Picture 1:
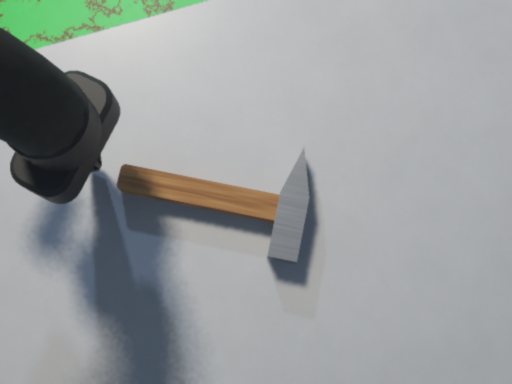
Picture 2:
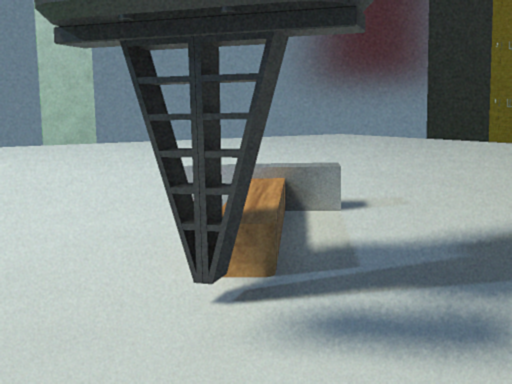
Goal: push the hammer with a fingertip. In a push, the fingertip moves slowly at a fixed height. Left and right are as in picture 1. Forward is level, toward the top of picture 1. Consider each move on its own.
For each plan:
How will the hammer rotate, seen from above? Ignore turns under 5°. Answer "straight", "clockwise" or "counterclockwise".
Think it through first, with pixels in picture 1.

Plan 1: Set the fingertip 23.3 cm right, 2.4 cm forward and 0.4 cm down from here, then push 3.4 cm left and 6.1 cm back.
Center of mass: [282, 213]
Path: [324, 142] to [292, 201]
Looking along the push, its line passes 0.2 cm left of the center of mass.
The fingertip meets that side 56° from head-on, so it slides along it, and the force ends up right of the center of mass.
That turns it counterclockwise.
Answer: counterclockwise

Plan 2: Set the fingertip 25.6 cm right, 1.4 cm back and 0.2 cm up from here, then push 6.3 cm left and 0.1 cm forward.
Center of mass: [282, 213]
Path: [348, 177] to [285, 176]
Looking along the push, its line passes 3.8 cm right of the center of mass.
Pushing on the right turns it counterclockwise.
Answer: counterclockwise

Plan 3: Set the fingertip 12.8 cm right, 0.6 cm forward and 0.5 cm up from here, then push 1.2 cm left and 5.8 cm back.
Center of mass: [282, 213]
Path: [220, 158] to [208, 215]
Looking along the push, its line passes 7.2 cm right of the center of mass.
Pushing on the right turns it counterclockwise.
Answer: counterclockwise

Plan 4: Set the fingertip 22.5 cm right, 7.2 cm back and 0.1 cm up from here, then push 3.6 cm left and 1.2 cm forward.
Center of mass: [282, 213]
Path: [317, 235] to [281, 223]
Looking along the push, its line passes 0.9 cm left of the center of mass.
Pushing on the left turns it clockwise.
Answer: clockwise

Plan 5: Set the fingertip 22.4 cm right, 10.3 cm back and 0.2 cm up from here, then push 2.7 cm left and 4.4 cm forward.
Center of mass: [282, 213]
Path: [317, 267] to [289, 222]
Looking along the push, its line passes 0.2 cm right of the center of mass.
The fingertip meets that side 47° from head-on, so it slides along it, and the force ends up left of the center of mass.
That turns it clockwise.
Answer: clockwise

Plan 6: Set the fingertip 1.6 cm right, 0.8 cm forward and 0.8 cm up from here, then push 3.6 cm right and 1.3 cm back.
Center of mass: [282, 213]
Path: [108, 155] to [144, 167]
Looking along the push, its line passes 0.3 cm right of the center of mass.
That leaves almost no lever to turn it.
Answer: straight
